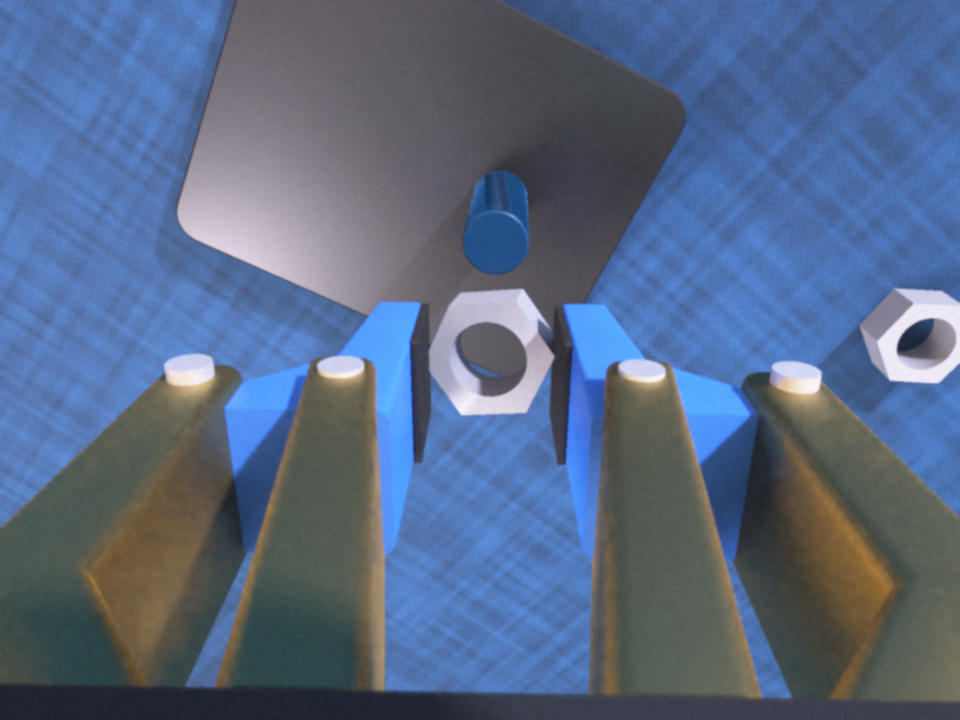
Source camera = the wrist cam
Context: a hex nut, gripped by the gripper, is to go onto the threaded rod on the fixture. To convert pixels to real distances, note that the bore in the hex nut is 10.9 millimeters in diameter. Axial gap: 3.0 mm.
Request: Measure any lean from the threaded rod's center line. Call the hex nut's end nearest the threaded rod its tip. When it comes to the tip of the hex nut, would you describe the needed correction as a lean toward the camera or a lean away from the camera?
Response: Toward
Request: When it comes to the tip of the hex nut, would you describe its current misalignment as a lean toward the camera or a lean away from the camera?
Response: Away
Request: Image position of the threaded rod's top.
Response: (495, 243)
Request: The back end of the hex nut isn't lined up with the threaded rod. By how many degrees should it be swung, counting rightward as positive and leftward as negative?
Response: +7.1°
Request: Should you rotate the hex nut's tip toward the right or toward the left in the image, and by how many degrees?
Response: Toward the left, 7.1°
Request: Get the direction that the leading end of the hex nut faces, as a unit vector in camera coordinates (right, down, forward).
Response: [0.16, -0.30, 0.94]
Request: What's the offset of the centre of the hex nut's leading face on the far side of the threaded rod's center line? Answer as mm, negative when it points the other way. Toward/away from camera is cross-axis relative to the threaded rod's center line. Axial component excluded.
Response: +14.3
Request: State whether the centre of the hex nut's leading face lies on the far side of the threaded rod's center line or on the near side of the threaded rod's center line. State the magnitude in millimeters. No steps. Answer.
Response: Far side, 14.3 mm
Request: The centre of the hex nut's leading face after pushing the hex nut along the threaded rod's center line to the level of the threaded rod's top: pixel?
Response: (497, 335)
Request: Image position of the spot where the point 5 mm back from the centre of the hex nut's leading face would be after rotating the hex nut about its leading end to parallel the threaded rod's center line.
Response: (495, 357)
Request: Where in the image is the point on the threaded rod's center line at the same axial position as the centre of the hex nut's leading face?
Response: (494, 249)
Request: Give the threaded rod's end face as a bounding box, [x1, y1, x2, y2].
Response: [462, 210, 528, 275]
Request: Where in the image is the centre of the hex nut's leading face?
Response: (496, 343)
